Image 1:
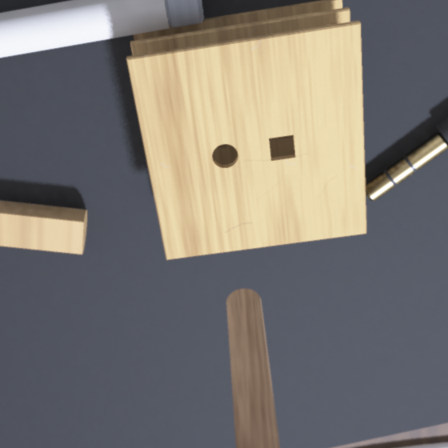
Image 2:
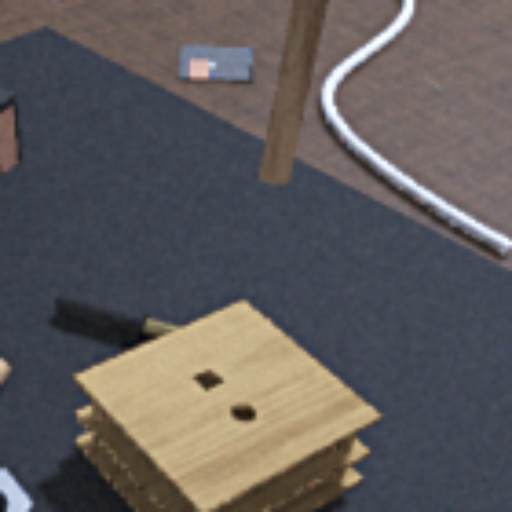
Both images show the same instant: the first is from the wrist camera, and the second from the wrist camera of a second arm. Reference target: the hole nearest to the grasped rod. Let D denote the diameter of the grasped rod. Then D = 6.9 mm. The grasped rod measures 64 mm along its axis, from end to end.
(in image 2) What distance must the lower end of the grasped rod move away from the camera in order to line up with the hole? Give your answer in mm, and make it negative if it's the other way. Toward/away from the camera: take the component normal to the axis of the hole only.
1
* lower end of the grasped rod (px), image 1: (243, 302)
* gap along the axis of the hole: 74 mm
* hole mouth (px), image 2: (243, 412)

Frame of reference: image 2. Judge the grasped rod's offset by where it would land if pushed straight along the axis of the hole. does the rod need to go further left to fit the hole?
no

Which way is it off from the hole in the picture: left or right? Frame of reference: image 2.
Left
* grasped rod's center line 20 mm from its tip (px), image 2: (292, 88)

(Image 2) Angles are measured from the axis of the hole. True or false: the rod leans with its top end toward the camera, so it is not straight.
False
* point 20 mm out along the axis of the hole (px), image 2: (251, 359)
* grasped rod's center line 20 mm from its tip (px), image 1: (250, 373)

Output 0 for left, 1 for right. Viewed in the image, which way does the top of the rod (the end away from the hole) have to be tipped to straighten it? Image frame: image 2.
0

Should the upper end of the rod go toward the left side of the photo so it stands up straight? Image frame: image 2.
Yes
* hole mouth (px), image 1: (225, 156)
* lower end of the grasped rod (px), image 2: (274, 176)
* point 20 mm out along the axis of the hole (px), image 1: (228, 187)
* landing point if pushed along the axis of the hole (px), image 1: (226, 151)
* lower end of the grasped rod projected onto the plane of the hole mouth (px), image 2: (238, 413)
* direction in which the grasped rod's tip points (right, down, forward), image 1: [0.00, -0.58, 0.82]
